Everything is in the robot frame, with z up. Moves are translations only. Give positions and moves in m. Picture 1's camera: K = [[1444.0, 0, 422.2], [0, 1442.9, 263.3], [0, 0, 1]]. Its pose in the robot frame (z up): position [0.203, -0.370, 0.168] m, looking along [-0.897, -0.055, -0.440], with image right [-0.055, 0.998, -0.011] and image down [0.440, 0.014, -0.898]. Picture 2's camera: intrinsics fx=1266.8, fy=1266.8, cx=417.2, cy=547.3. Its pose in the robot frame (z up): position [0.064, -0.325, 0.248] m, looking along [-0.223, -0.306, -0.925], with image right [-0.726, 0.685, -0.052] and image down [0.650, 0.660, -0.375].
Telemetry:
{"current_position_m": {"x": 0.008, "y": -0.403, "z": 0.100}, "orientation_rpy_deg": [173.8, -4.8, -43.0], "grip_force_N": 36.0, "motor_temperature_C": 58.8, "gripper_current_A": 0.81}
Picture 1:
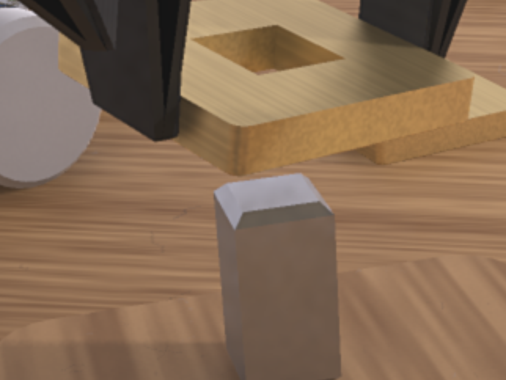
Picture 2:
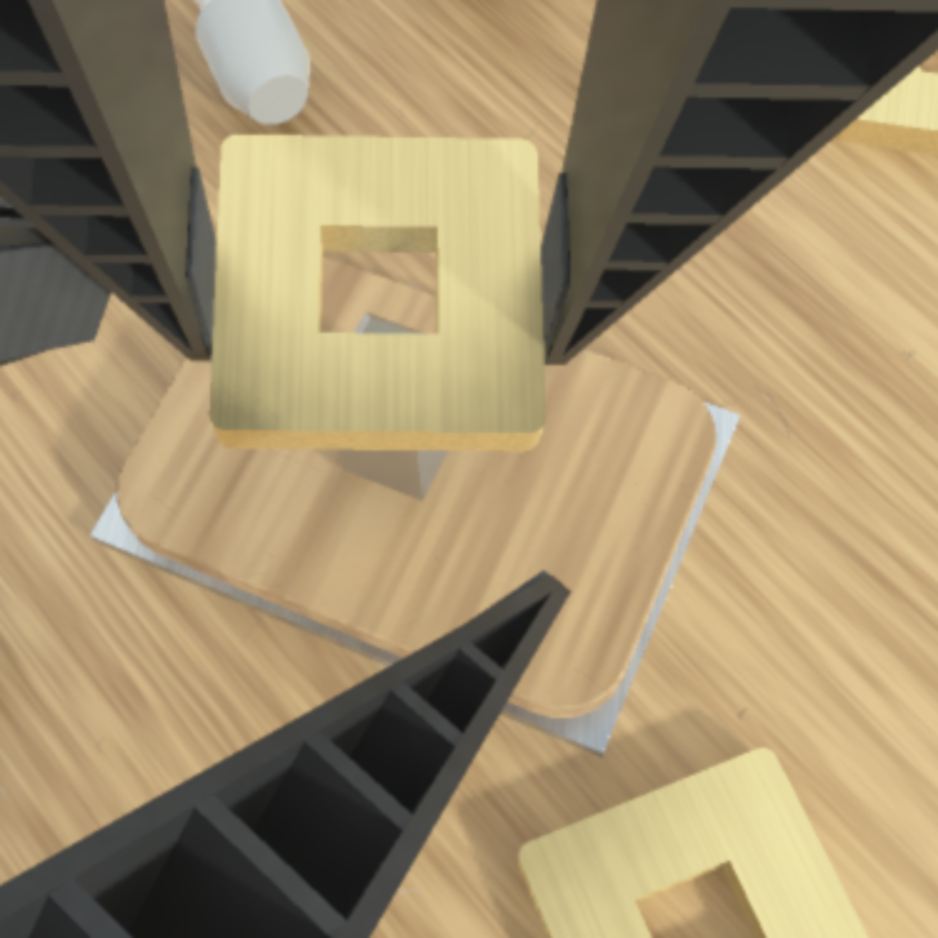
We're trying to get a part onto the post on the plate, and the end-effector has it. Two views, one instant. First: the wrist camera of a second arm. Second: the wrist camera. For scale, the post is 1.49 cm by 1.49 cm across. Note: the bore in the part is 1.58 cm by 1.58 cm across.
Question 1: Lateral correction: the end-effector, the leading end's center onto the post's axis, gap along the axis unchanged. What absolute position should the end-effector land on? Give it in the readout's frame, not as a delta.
{"x": 0.008, "y": -0.403, "z": 0.100}
